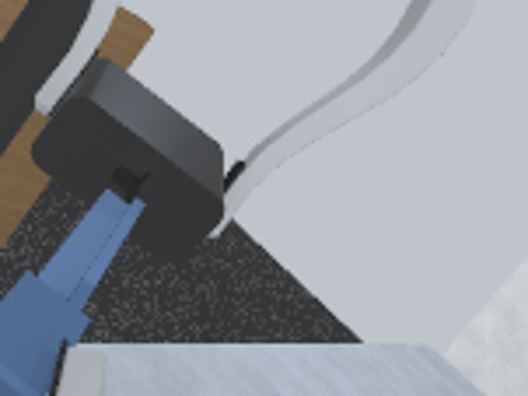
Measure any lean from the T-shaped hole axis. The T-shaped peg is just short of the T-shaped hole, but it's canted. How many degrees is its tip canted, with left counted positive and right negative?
-6.8°

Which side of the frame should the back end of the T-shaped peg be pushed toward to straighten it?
Right

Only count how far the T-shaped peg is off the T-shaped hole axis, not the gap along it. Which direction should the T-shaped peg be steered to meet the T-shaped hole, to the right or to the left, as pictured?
It should be steered to the right.

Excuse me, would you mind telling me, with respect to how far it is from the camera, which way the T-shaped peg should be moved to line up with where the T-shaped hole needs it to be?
Farther from the camera

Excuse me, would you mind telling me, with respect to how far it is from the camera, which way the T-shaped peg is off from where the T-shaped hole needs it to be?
Too near the camera

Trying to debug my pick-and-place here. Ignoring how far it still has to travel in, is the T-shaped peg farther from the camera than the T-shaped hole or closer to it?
Closer

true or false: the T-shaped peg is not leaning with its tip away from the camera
false
